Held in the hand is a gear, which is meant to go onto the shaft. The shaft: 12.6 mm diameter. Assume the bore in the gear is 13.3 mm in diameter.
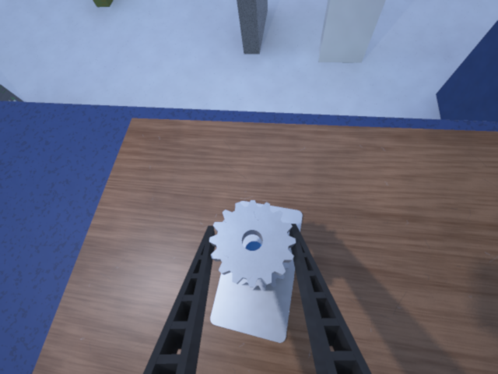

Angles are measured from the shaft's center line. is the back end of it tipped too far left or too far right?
right
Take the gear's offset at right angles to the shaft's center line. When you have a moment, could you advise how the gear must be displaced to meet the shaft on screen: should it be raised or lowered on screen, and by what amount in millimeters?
Lowered, 3.4 mm
